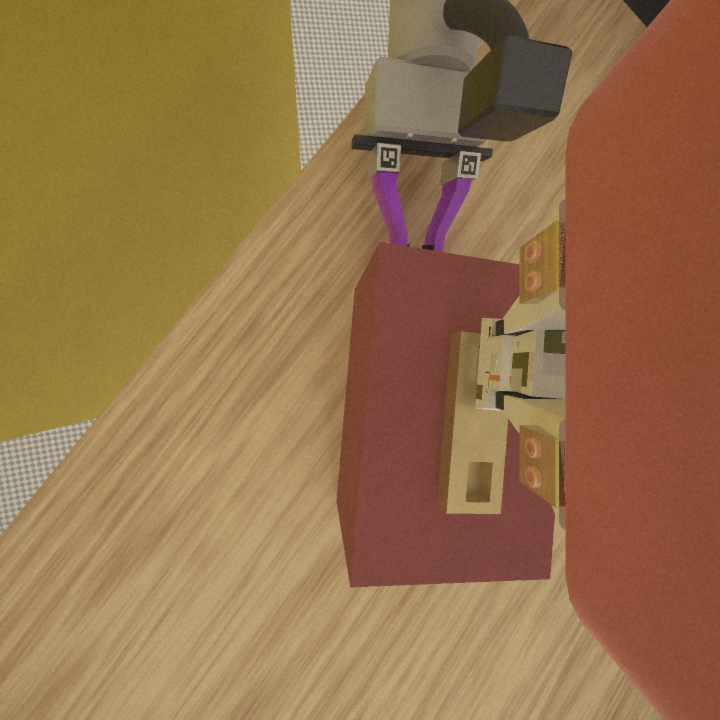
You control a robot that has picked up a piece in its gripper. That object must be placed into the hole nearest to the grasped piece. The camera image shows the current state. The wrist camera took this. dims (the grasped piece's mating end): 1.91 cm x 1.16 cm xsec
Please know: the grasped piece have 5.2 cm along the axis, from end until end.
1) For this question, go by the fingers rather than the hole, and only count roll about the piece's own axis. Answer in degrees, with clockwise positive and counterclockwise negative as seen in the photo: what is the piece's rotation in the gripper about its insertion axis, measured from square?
+4°

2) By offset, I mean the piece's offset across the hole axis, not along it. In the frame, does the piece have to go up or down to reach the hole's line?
It has to go down in the frame.

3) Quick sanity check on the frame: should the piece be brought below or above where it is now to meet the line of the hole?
Below

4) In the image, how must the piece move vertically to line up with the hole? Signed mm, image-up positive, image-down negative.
-1.0 mm

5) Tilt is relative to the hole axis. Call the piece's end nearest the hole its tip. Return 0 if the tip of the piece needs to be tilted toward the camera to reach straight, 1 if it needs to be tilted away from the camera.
0

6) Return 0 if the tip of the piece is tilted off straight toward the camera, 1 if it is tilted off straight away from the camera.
1
